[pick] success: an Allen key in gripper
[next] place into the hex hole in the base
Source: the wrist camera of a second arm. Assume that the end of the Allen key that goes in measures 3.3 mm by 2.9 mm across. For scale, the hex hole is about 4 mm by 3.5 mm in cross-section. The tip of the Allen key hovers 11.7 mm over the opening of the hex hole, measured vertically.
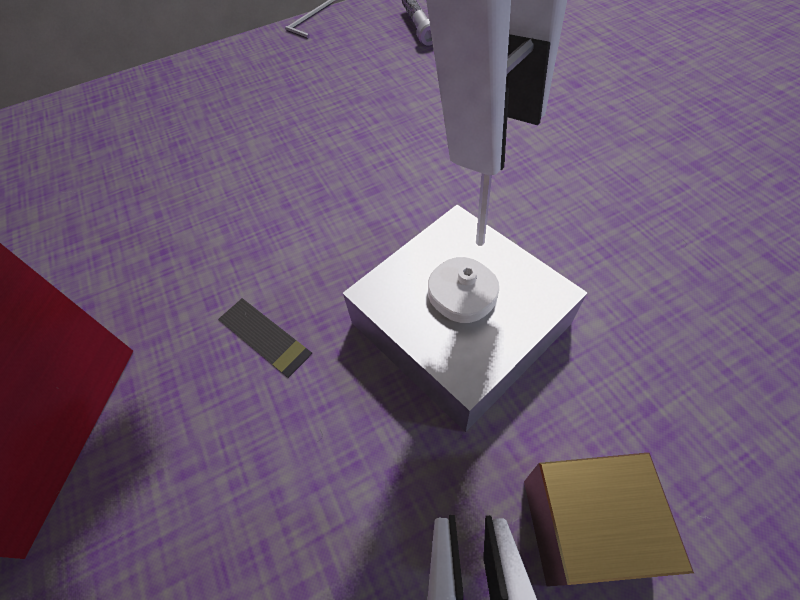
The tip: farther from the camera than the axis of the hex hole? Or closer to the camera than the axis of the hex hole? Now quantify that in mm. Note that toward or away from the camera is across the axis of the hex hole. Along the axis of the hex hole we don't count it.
4.9 mm farther
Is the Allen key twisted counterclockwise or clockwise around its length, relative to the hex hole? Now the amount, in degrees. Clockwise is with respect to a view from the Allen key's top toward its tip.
Hard to tell from this view: somewhere between 5° clockwise and 28° counterclockwise. A closer look or another angle would help.
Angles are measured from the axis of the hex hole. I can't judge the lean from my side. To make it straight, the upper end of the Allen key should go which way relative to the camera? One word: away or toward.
toward
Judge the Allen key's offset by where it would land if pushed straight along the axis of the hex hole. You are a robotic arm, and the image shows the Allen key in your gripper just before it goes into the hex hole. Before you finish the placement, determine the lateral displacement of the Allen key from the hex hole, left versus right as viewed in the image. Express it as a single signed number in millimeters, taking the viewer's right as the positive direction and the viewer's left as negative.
+3.3 mm
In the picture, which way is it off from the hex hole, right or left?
right
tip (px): (480, 243)
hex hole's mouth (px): (467, 271)
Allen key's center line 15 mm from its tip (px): (483, 212)
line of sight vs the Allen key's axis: 45°
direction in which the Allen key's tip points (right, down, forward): [0.07, 0.61, 0.79]
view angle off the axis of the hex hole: 37°
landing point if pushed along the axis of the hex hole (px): (477, 262)
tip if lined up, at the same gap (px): (469, 252)
